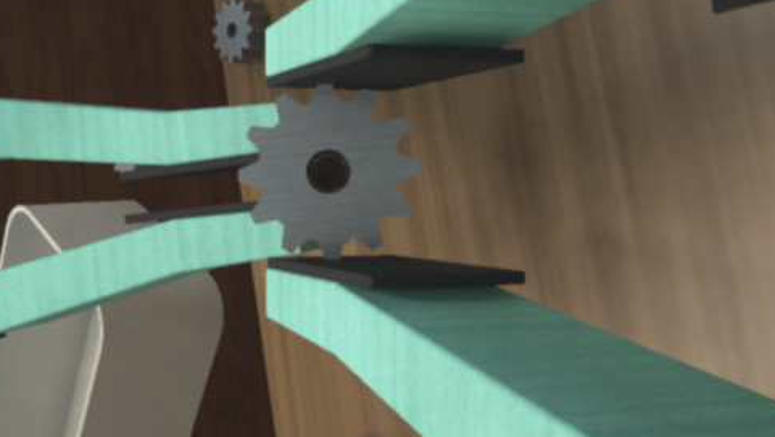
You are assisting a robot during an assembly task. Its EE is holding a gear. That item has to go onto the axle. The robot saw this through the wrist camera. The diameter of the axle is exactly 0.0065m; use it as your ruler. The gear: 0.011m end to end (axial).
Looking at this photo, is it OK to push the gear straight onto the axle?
Yes. It's lined up and straight, so slide it straight on.
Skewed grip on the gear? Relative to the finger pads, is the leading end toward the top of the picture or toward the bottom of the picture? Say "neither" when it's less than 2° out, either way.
neither
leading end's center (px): (328,173)
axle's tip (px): (328,173)
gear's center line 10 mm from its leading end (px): (328,171)
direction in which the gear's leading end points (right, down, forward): [0.17, 0.00, 0.99]
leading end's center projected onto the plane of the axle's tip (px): (328,173)
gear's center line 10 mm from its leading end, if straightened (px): (328,171)
